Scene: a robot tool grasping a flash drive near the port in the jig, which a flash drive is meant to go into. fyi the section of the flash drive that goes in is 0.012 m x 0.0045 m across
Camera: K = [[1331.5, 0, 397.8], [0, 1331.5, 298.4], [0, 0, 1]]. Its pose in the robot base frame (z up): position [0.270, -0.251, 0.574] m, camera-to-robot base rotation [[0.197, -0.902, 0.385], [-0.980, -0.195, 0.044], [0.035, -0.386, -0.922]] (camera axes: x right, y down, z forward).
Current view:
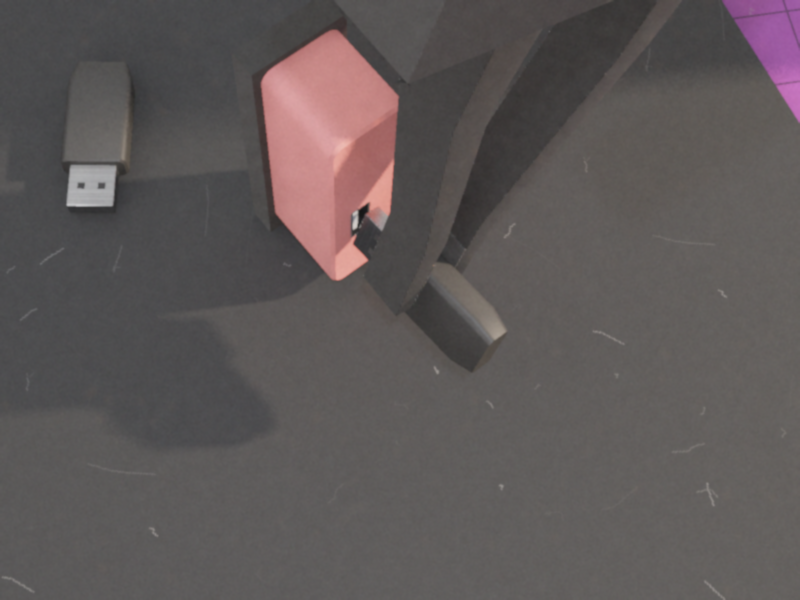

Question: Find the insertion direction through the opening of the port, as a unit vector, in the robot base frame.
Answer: [0.64, 0.77, 0.00]
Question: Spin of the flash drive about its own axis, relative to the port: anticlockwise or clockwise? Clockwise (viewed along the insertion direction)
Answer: Clockwise
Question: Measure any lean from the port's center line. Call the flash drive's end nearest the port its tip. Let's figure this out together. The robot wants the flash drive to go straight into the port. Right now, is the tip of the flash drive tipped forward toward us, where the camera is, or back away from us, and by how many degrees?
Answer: Forward toward us, 1.6 degrees.
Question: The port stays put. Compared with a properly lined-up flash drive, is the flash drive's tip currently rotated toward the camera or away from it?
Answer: The tip is rotated 1.6° toward the camera.
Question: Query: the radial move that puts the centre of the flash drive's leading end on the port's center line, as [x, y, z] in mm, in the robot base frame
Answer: [-0.1, 0.1, 0.1]
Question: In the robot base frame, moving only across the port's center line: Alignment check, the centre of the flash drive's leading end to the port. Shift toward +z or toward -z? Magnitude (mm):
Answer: 0.1 mm +z
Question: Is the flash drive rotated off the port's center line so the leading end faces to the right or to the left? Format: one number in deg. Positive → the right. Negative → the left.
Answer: -3.1
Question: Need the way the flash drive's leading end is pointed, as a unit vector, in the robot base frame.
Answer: [0.59, 0.81, 0.01]
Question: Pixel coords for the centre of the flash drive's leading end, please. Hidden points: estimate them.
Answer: (365, 224)
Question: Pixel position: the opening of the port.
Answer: (360, 219)
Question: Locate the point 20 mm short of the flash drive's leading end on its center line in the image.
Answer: (422, 283)
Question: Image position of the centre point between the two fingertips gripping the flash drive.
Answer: (409, 280)
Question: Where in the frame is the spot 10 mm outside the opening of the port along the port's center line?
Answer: (386, 250)
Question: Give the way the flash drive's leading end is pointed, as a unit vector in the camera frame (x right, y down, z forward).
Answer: [-0.67, -0.69, 0.25]
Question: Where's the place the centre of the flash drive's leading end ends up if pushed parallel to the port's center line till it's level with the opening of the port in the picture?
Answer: (360, 219)
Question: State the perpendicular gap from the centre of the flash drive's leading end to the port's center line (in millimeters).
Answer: 0.1
